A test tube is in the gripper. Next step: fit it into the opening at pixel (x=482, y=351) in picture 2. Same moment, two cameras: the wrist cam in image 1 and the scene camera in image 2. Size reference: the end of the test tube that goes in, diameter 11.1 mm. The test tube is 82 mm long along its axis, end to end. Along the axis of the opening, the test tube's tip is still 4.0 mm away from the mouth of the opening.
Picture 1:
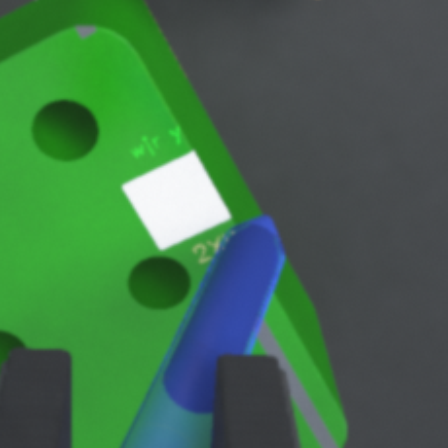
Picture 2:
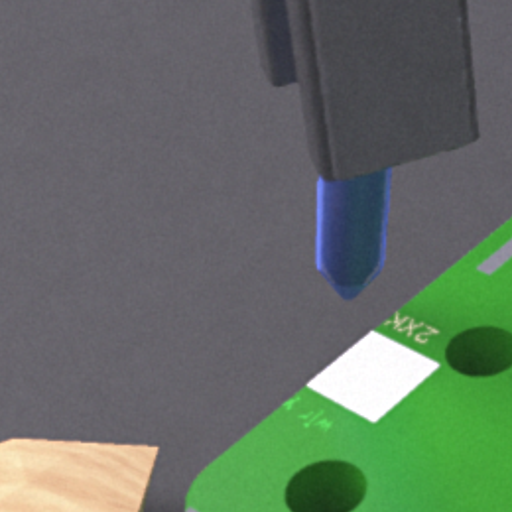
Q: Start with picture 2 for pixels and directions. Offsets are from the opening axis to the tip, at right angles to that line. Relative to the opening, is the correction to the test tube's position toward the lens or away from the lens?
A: Toward the lens
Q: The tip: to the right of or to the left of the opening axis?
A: left
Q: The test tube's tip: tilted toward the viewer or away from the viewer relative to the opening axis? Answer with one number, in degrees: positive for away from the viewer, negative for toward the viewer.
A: 17.4
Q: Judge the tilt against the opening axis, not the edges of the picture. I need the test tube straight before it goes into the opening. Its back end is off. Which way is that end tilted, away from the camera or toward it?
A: Toward the camera.
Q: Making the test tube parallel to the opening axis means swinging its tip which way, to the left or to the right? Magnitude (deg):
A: right, 7.3°
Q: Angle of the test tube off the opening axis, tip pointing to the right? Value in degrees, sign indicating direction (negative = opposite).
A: -7.3
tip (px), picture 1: x=265, y=221
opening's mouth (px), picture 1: x=159, y=283
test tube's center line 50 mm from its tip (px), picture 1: x=184, y=410
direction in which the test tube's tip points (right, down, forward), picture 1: [0.33, -0.37, 0.87]
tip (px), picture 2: x=348, y=293
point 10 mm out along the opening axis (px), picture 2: x=477, y=302
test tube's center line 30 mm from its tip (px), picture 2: x=354, y=181
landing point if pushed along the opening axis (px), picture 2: x=350, y=312
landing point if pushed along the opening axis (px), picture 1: x=262, y=211
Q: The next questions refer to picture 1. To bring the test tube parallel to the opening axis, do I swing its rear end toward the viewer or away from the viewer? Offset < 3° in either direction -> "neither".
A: neither
